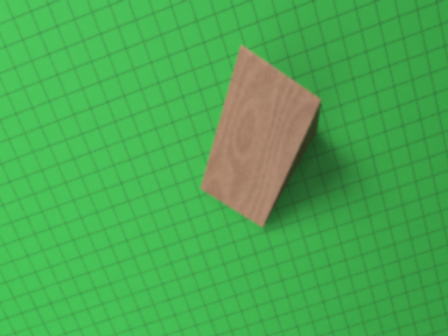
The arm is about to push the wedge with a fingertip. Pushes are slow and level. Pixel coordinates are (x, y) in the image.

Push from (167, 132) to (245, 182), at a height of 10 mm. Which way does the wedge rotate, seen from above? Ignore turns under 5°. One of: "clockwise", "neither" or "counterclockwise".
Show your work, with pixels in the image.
In the image, it goes mostly right.
The center of mass is at (263, 137).
The push's line passes below the center of mass.
Pushing right, below the center of mass, turns it counterclockwise.
Answer: counterclockwise
